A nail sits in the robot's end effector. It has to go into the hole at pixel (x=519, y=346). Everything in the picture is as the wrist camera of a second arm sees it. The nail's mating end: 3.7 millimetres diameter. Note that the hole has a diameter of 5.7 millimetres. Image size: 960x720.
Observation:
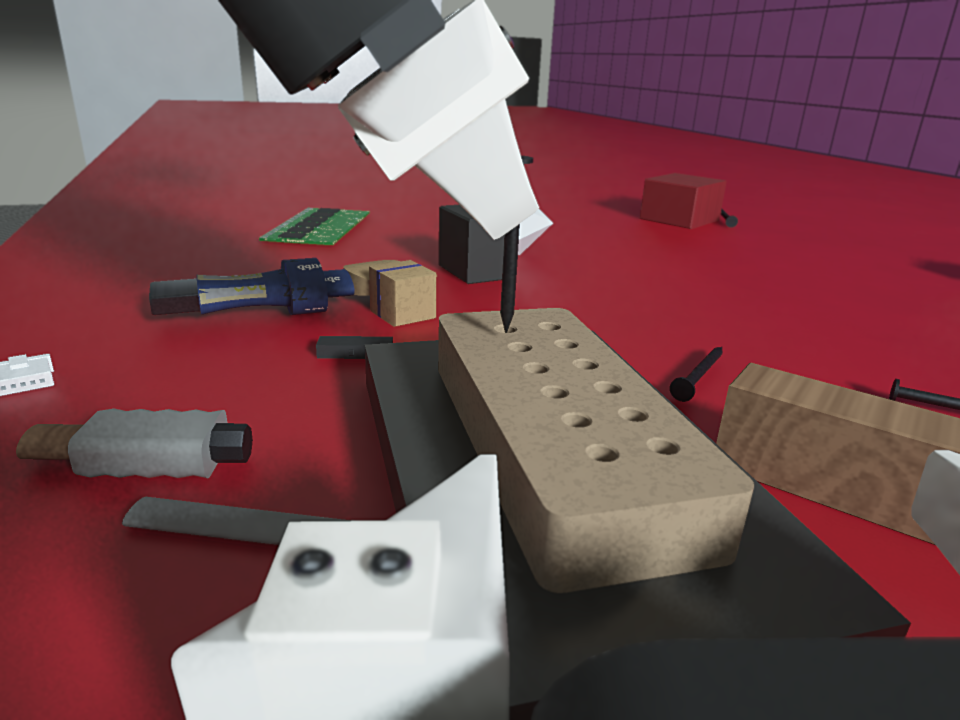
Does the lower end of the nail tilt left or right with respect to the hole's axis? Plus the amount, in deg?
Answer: 0 degrees

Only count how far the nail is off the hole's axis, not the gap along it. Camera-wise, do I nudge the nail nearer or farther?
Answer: nearer

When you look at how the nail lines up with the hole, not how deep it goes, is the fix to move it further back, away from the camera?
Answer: No
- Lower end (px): (506,332)
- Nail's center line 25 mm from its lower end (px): (511,240)
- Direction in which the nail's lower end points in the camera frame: [-0.04, 0.91, 0.41]
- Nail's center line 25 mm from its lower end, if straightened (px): (511,240)
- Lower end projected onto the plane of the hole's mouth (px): (505,340)
